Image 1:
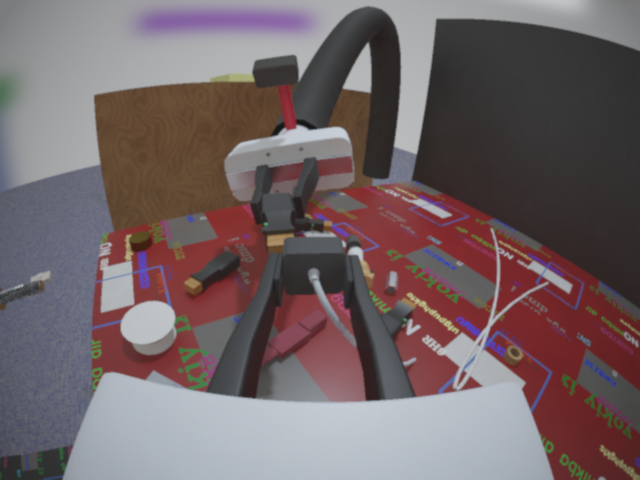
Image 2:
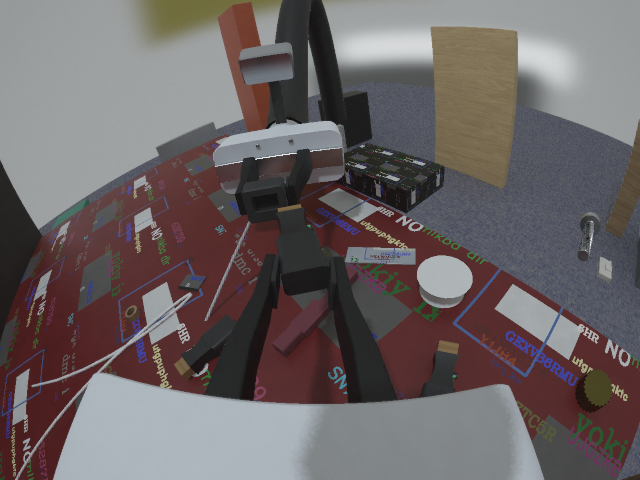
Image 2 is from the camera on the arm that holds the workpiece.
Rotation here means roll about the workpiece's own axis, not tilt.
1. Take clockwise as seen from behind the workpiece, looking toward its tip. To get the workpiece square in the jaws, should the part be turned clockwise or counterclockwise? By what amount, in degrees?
clockwise, 9°
